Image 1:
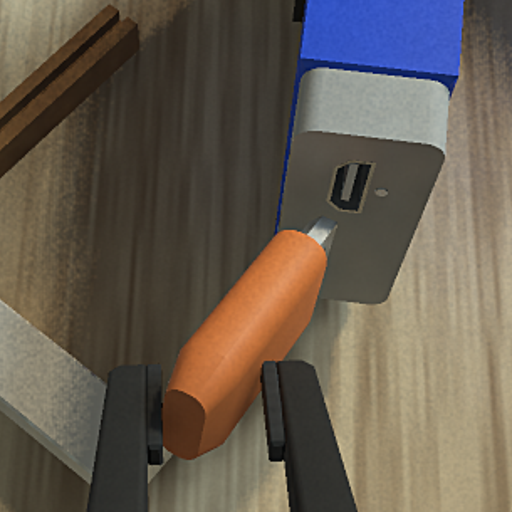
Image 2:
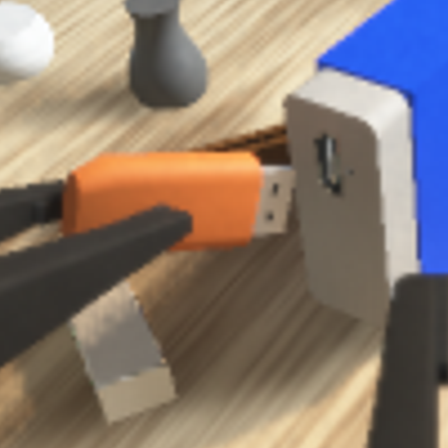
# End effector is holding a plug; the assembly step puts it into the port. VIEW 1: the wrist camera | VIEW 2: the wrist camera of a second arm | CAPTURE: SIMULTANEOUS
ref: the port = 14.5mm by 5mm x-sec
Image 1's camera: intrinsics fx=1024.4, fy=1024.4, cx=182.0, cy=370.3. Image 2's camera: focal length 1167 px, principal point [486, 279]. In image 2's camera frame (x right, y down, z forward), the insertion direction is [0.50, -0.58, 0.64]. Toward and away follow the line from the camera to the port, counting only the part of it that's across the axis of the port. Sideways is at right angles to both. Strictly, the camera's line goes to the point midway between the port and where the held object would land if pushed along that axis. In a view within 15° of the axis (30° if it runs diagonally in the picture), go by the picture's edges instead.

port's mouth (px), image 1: [349, 186]
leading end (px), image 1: [316, 249]
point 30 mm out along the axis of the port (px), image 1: [331, 355]
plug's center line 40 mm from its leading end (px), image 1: [199, 402]
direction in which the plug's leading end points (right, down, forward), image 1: [0.49, -0.60, 0.63]
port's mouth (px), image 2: [328, 163]
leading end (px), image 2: [284, 197]
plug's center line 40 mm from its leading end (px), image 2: [97, 207]
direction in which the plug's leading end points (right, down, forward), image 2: [0.74, -0.09, 0.67]
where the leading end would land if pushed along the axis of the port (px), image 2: [314, 171]
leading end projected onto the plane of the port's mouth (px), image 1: [322, 194]
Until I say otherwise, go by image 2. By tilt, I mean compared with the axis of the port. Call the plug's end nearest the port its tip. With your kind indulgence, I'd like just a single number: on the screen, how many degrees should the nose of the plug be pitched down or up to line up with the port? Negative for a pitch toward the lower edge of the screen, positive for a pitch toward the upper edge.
+31°
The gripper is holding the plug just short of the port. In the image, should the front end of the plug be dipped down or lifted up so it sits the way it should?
up
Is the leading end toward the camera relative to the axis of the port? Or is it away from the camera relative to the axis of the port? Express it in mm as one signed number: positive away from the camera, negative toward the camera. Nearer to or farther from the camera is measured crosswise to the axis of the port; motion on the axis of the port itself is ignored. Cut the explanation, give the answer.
+5
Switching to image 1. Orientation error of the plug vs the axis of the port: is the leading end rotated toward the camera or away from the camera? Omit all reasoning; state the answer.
away
